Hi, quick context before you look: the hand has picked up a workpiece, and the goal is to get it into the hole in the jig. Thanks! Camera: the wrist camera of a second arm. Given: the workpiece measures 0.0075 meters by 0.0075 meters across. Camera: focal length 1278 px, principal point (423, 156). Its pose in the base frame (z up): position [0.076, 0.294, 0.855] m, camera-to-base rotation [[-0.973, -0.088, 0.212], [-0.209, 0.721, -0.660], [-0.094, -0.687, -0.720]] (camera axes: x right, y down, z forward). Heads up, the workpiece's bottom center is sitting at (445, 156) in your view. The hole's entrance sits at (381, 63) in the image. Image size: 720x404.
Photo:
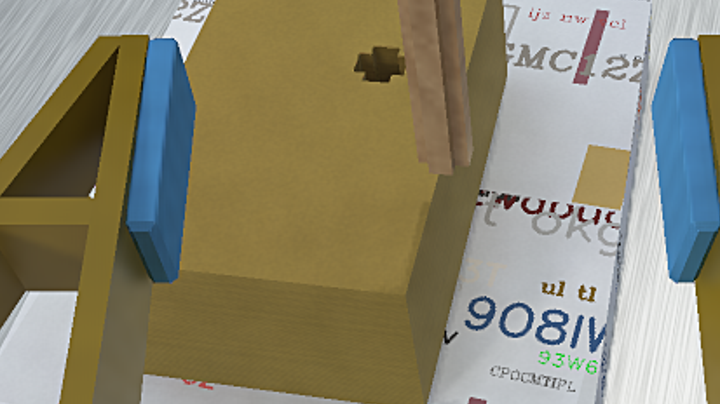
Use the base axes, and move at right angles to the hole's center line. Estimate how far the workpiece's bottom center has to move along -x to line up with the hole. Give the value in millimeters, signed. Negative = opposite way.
-17

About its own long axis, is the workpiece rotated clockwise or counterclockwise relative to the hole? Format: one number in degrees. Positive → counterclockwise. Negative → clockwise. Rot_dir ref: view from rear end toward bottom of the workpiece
1

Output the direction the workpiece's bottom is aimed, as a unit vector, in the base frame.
[0.00, 0.04, -1.00]
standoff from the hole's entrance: 7 mm

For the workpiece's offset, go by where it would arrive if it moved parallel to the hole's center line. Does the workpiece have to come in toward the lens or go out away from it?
out

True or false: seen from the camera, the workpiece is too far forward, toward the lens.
True
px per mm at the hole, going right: 6.0

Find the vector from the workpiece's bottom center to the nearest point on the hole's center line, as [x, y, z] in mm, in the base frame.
[16.9, -26.4, 0.0]

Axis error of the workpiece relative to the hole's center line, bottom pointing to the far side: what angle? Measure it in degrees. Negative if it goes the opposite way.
-2

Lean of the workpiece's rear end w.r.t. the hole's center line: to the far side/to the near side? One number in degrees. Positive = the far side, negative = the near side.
2
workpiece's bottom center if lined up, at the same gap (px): (375, 29)

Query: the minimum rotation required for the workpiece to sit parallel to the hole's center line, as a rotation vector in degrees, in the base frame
[-2, 0, 0]
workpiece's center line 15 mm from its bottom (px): (437, 78)
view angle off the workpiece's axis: 46°
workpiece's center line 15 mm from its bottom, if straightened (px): (436, 81)
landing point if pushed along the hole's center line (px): (449, 190)
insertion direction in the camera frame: [0.09, 0.69, 0.72]
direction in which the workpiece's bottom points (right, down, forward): [0.09, 0.72, 0.69]
